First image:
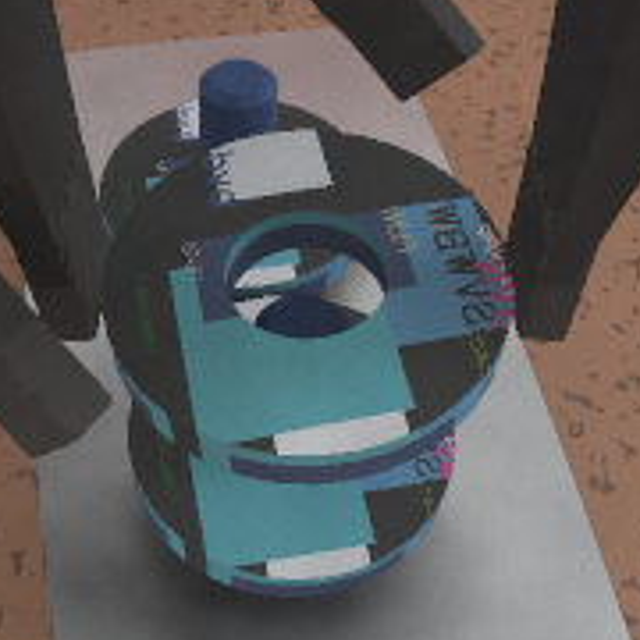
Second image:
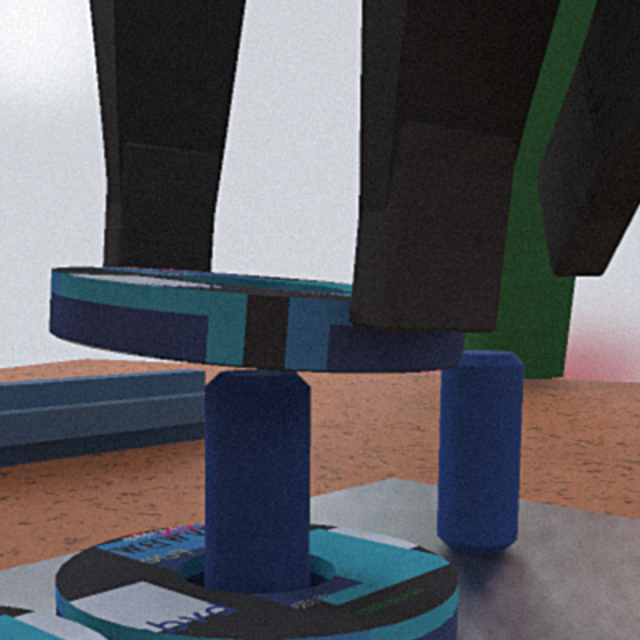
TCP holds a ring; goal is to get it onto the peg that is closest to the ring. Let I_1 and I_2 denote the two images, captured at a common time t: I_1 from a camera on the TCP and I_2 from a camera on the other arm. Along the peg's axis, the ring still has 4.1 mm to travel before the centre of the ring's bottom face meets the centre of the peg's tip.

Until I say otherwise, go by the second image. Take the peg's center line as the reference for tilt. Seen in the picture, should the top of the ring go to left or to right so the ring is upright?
left
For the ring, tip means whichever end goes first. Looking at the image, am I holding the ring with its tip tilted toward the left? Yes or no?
Yes
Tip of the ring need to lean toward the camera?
Yes
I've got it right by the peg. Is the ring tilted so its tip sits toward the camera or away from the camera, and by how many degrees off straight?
Tip away from the camera, 3°
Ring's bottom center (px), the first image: x=307, y=307
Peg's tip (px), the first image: x=303, y=325
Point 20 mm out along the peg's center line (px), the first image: x=313, y=232
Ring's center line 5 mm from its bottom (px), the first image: x=307, y=286
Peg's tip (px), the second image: x=257, y=372
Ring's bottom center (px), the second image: x=256, y=342
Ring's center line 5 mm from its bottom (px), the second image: x=259, y=306
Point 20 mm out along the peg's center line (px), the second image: x=258, y=226
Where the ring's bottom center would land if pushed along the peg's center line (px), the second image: x=256, y=372
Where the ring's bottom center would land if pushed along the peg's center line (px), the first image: x=305, y=325
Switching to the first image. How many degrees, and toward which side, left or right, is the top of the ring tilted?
4 degrees, left
